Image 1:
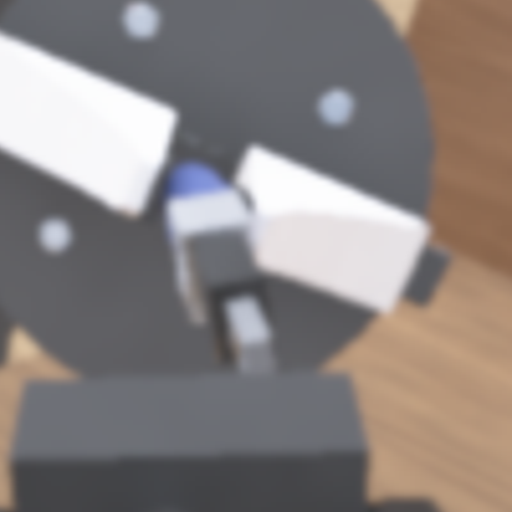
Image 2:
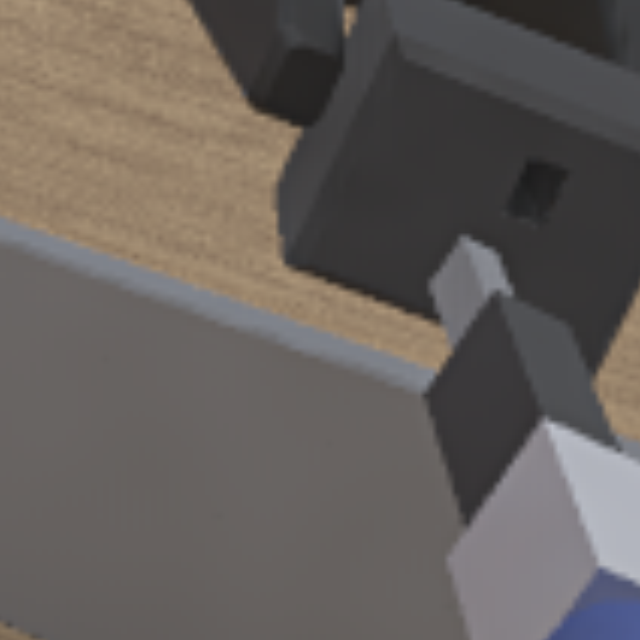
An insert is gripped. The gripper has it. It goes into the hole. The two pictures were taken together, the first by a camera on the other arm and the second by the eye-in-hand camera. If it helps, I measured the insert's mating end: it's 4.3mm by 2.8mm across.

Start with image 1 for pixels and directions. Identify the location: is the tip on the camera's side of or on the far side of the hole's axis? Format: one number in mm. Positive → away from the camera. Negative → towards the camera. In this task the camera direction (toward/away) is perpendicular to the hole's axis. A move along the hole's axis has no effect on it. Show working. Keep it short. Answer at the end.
Image 1: tip at [258, 360], hole at [166, 448]
Image 2: tip at [462, 267], hole at [536, 192]
Let g be the gap along the axis, d the offset away from image 1's camera, and s the offset to the right in image 1
s ≈ 8.8 mm
In image 1 it looks 8.6 mm out along the axis: 0.44 g - 0.89 d + 0.07 s = 8.6
In image 2 it looks 3.1 mm out along the axis: 0.43 g + 0.62 d - 0.65 s = 3.1
Solving: g = 19.5 mm, d = 0.7 mm
Answer: 0.7

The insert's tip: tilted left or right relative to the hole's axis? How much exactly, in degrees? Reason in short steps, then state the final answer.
Tip at [258, 360]
50 mm back along its center line: [201, 222]
If it were straight, that would be at [238, 202]
The difference has a component of 37.9 px left
At about 8.01 px/mm, that's 37.9 / 8.01 = 4.7 mm
Its rear end leans asin(4.7 / 50) = 5° that way, so its tip points right
Answer: Right, 5°

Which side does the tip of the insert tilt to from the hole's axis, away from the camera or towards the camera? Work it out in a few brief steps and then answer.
Tip at [258, 360]
50 mm back along its center line: [201, 222]
If it were straight, that would be at [238, 202]
The difference has a component of 17.0 px away from the camera
At about 7.8 px/mm, that's 17.0 / 7.8 = 2.2 mm
Its rear end leans asin(2.2 / 50) = 3° that way, so its tip points towards the camera
Answer: Towards

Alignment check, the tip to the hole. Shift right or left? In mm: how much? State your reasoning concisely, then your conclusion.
Tip at [258, 360], hole at [166, 448]
Gap along the axis ≈ 19.5 mm
Pushed straight in, it lands at [269, 450]
Its miss has a component of 103.0 px right
Scale that way ≈ 11.7 px/mm
Offset = 103.0 / 11.7 = 8.8 mm
Answer: Left, 8.8 mm

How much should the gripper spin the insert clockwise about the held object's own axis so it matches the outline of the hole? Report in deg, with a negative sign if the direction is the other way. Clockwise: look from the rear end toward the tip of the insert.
-7

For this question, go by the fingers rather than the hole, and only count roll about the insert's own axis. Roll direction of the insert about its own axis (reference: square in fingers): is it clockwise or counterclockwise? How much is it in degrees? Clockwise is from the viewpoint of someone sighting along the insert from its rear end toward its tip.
Clockwise, 32°
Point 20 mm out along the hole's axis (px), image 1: [167, 357]
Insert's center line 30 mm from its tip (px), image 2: [556, 527]
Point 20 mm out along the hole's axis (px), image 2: [579, 309]
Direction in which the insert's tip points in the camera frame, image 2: [-0.15, -0.33, 0.93]
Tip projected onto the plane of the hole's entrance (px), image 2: [431, 155]
